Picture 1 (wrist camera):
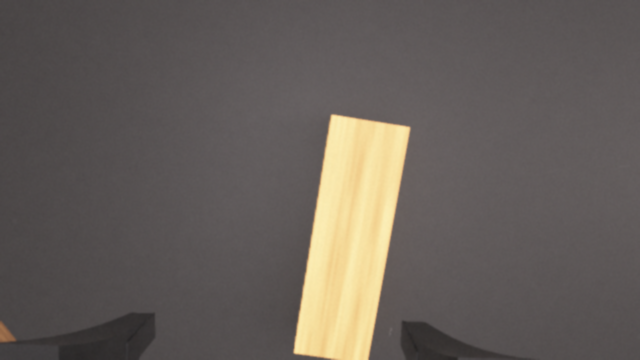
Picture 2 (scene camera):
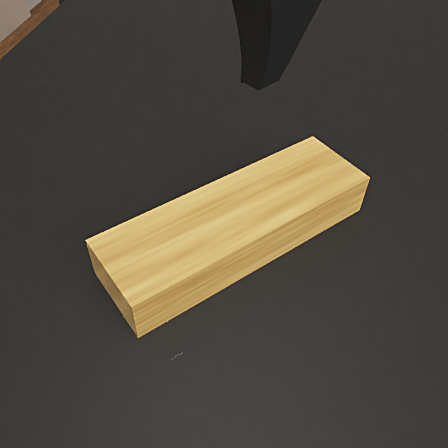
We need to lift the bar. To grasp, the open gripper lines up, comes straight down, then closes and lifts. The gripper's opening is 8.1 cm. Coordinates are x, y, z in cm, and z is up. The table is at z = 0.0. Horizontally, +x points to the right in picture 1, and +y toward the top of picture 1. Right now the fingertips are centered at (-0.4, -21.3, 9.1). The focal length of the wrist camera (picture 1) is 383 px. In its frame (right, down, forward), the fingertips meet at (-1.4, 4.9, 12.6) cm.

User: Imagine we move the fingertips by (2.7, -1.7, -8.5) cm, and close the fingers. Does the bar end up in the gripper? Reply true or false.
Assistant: true

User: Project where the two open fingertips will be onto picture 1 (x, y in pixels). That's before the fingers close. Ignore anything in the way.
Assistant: (269, 279) and (414, 284)

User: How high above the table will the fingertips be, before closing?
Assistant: 0.6 cm

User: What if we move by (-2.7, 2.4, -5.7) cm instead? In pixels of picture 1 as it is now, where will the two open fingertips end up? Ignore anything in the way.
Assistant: (145, 216) and (318, 222)
